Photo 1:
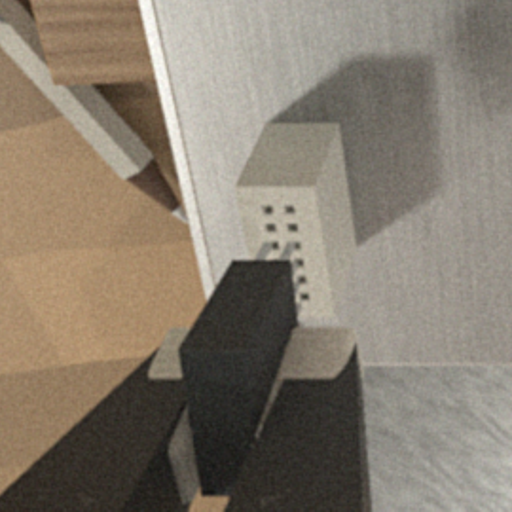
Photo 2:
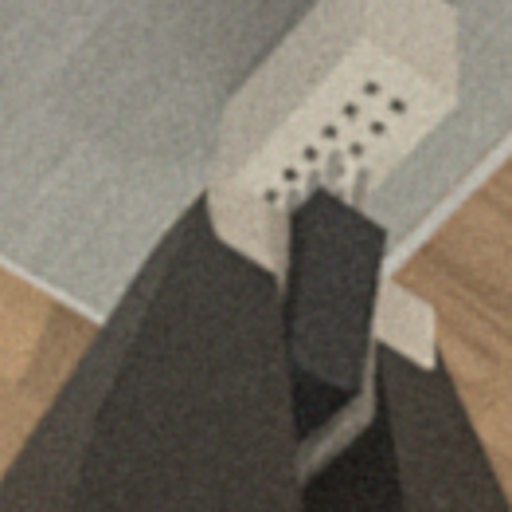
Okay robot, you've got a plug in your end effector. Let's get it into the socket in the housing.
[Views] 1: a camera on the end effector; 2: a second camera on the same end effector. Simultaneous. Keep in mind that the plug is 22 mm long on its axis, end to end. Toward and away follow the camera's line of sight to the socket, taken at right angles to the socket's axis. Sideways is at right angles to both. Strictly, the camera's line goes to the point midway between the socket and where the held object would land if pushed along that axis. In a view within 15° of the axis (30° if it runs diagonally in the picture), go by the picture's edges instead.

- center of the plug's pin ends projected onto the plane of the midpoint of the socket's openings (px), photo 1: (303,248)

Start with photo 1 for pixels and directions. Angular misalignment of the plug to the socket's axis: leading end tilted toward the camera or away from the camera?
away

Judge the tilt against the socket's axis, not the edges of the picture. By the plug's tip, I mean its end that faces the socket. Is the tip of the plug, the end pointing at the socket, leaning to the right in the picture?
Yes

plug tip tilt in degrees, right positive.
3
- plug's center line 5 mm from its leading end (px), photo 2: (289,256)
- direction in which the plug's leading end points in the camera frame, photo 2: [0.09, -0.67, 0.73]
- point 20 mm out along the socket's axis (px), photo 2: (323,314)
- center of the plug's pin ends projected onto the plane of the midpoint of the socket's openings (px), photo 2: (303,146)
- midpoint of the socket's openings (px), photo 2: (333,152)
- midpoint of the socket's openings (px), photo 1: (286,254)
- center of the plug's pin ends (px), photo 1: (285,295)
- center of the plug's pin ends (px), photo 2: (298,209)

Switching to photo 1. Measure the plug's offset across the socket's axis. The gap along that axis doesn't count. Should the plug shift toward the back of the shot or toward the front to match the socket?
Toward the back

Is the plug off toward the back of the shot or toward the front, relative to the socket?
Toward the front
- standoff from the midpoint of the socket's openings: 8.3 mm
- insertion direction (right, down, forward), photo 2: [0.00, -0.59, 0.81]
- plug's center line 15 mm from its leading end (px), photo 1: (245,378)

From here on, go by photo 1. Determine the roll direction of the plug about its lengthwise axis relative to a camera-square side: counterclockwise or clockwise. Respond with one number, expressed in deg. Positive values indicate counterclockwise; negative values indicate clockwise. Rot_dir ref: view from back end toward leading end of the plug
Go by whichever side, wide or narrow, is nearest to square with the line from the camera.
28
